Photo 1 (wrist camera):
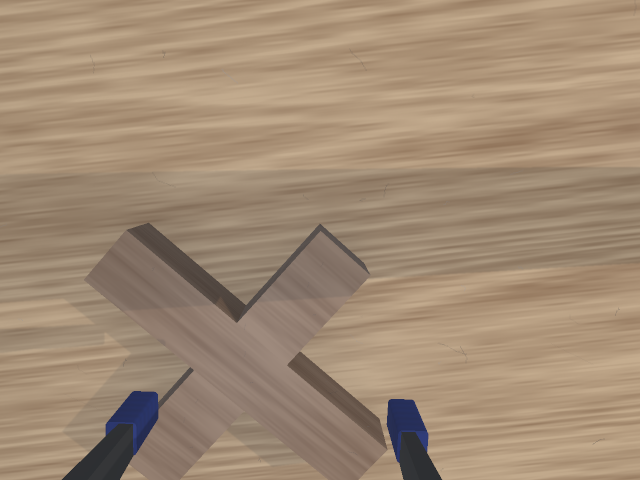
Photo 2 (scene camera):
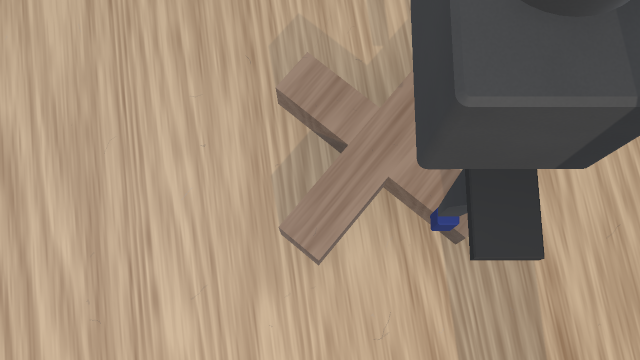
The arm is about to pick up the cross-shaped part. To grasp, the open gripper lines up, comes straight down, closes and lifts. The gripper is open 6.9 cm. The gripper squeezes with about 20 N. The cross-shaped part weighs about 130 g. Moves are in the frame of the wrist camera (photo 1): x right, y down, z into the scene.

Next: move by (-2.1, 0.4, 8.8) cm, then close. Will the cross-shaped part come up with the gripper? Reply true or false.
true

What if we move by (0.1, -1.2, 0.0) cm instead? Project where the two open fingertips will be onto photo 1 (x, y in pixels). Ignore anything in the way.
(162, 367) and (391, 374)

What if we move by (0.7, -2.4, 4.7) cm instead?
(217, 303) and (388, 309)

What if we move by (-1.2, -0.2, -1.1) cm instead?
(100, 414) and (348, 421)

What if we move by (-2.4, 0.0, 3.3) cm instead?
(125, 374) and (310, 379)
